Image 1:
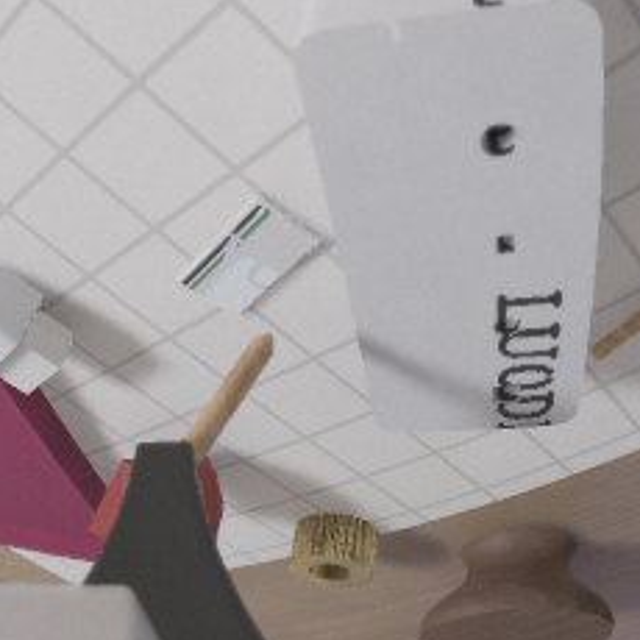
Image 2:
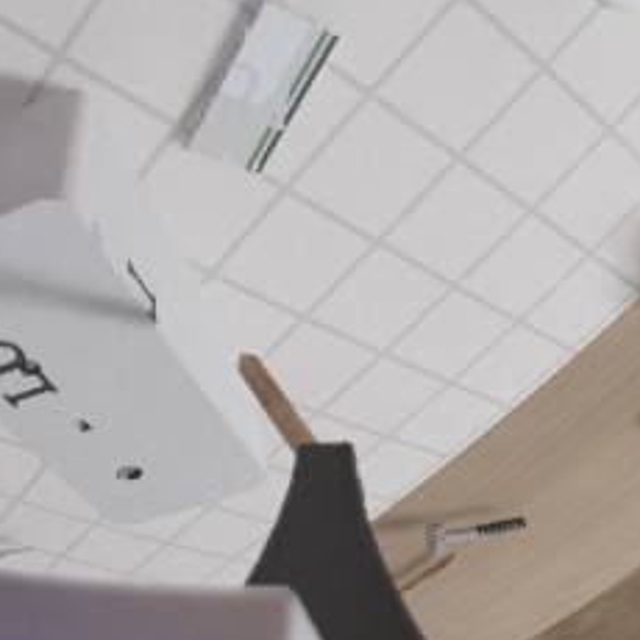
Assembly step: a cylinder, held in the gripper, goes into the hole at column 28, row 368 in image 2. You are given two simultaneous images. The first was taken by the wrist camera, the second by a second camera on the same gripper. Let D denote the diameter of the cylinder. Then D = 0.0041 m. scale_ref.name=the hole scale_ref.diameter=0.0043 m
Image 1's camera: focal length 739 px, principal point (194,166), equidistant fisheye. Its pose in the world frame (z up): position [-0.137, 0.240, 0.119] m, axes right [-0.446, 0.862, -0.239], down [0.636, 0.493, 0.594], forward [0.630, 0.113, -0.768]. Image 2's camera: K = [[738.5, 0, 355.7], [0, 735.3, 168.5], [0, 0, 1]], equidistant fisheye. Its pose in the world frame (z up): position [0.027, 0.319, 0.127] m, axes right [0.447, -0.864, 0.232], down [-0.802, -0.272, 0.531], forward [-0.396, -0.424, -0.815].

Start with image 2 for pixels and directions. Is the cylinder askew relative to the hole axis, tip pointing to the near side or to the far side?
Far side
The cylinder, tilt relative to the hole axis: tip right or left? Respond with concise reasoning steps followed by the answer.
Tip at (242,355)
20 mm back along its center line: (298,436)
If it were straight, that would be at (259,452)
The difference has a component of 38.0 px right
At about 6.69 px/mm, that's 38.0 / 6.69 = 5.7 mm
Its rear end leans asin(5.7 / 20) = 17° that way, so its tip points left
So: Left
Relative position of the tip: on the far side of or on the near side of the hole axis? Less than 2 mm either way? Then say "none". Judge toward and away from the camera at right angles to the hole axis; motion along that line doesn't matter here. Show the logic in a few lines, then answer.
Image 2: tip at (242,355), hole at (28,368)
Image 1: tip at (270,335), hole at (506,327)
Let g be the gap along the axis, d the offset away from image 2's camera, and s the offset to the right in image 2
s ≈ 36.9 mm
In image 2 it looks -6.8 mm out along the axis: 0.74 g + 0.66 d - 0.12 s = -6.8
In image 1 it looks -1.8 mm out along the axis: 0.75 g - 0.56 d - 0.34 s = -1.8
Solving: g = 6.3 mm, d = -10.7 mm
So: Near side
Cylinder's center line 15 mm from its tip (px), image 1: (223,404)
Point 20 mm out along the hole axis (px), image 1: (512,429)
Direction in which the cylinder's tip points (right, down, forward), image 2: [-0.51, -0.43, 0.75]
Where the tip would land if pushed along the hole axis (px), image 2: (238,329)
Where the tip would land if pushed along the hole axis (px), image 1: (276,306)
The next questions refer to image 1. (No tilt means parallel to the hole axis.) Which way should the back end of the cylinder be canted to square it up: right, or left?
It should be canted right.
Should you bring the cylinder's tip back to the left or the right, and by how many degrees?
The left, 18°
